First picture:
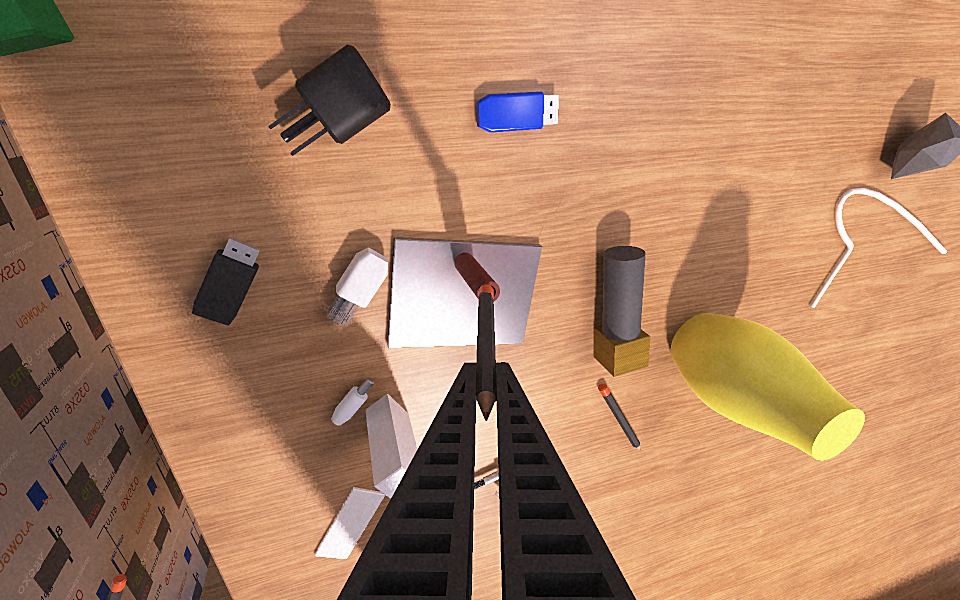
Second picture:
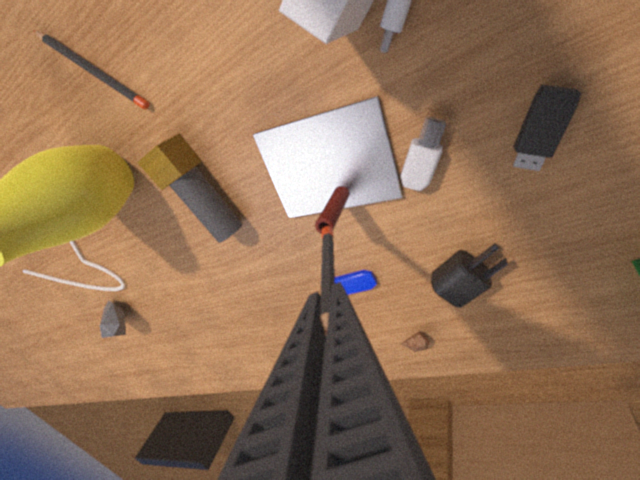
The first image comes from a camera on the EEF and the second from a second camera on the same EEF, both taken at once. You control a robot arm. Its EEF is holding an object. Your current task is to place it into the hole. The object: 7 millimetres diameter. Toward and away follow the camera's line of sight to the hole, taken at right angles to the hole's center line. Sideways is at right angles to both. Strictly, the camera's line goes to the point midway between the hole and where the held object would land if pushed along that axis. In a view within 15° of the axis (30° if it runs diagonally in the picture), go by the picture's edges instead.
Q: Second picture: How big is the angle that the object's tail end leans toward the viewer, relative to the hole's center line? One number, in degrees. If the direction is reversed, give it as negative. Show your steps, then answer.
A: Leading end at [327, 231]
50 mm back along its center line: [327, 276]
If it were straight, that would be at [300, 286]
The difference has a component of 18.2 px toward the viewer
At about 1.48 px/mm, that's 18.2 / 1.48 = 12.3 mm
Its tail end leans asin(12.3 / 50) = 14° that way, so its leading end points away from the viewer
Final answer: 14
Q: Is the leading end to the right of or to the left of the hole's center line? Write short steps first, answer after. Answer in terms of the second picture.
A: Leading end at [327, 231], hole at [323, 227]
Gap along the axis ≈ 2.0 mm
Pushed straight in, it lands at [328, 229]
Its miss has a component of 5.2 px to the right
Scale that way ≈ 1.66 px/mm
Offset = 5.2 / 1.66 = 3.1 mm
Final answer: right
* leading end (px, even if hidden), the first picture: [486, 290]
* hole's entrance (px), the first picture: [488, 292]
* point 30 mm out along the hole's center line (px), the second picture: [308, 256]
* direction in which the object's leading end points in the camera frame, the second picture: [0.02, -0.45, 0.89]
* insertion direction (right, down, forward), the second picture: [0.29, -0.56, 0.78]
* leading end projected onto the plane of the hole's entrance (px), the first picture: [484, 288]
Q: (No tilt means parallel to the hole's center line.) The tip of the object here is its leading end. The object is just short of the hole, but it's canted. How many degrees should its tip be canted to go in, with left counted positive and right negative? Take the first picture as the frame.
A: +18°
